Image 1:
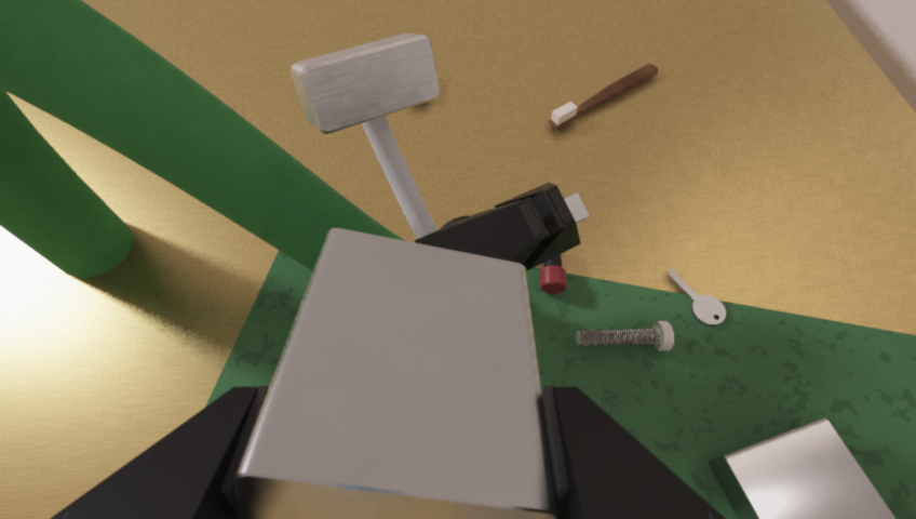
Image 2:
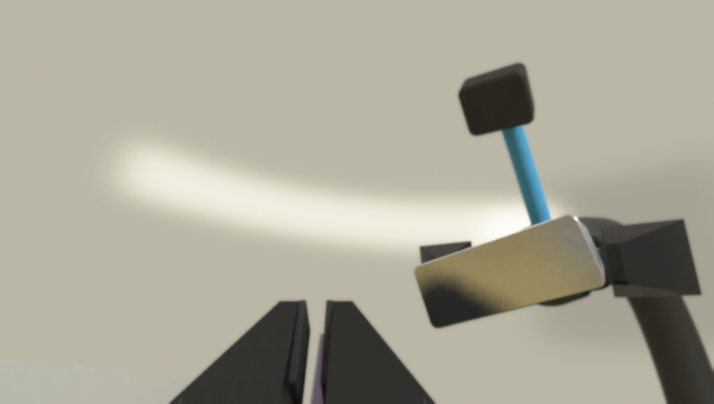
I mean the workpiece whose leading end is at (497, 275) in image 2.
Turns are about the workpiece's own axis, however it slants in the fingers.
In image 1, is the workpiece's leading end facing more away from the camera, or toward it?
Away
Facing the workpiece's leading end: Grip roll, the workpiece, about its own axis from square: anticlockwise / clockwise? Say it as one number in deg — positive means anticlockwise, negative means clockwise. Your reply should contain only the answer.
13
